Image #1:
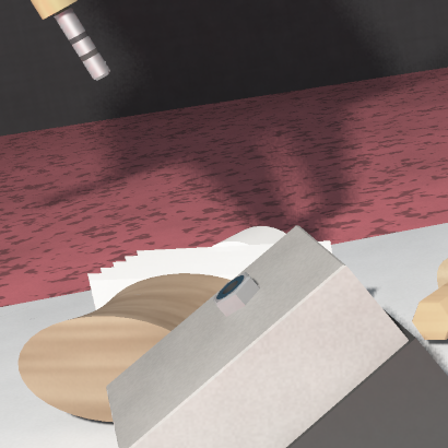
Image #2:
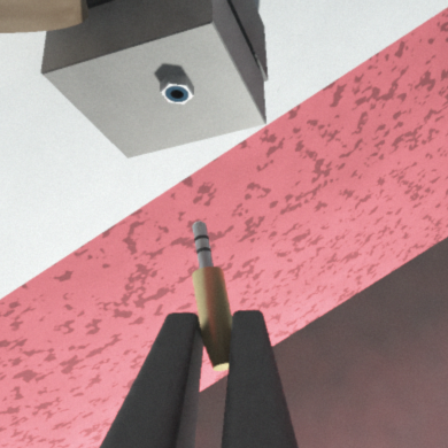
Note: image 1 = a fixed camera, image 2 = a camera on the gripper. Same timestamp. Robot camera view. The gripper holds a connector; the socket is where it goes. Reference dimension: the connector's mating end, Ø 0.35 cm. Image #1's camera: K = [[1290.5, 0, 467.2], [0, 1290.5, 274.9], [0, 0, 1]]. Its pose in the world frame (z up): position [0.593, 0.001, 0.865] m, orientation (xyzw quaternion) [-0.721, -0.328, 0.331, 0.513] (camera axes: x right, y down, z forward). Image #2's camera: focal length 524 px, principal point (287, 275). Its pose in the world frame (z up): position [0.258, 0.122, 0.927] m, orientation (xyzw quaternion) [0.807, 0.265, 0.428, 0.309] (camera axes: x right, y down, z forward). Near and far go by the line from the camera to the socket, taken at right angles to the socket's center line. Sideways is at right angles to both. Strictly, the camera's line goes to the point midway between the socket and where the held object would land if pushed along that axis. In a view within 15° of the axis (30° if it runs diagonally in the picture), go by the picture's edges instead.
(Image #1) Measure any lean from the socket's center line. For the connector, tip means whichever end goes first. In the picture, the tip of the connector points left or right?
left
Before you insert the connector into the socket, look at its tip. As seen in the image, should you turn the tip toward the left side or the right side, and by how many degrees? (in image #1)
The right side, 9 degrees
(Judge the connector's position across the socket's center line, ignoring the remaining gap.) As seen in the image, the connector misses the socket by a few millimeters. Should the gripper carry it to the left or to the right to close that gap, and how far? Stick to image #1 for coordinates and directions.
To the left, 8.1 mm
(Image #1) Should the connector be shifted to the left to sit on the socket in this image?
Yes
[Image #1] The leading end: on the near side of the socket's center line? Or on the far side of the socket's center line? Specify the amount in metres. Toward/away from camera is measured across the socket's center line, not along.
far side, 0.0029 m
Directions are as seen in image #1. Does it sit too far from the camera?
Yes.
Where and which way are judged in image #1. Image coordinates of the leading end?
(103, 77)
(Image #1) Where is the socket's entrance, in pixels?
(230, 287)
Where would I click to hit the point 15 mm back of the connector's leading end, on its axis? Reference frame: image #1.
(57, 4)
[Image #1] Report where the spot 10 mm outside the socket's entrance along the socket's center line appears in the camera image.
(196, 249)
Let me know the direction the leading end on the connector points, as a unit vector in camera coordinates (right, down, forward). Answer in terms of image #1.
[0.46, 0.83, 0.33]
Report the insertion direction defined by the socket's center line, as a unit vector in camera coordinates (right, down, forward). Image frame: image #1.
[0.58, 0.73, 0.36]
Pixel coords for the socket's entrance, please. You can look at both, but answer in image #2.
(177, 94)
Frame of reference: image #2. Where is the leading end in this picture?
(199, 223)
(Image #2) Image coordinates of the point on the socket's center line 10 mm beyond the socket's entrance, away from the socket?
(176, 122)
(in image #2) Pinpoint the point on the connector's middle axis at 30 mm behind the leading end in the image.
(218, 336)
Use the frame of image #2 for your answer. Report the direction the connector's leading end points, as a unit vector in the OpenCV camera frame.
[-0.22, -0.88, 0.42]
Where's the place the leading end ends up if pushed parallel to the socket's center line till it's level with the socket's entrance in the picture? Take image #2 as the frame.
(198, 80)
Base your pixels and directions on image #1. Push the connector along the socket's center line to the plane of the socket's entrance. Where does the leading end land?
(259, 257)
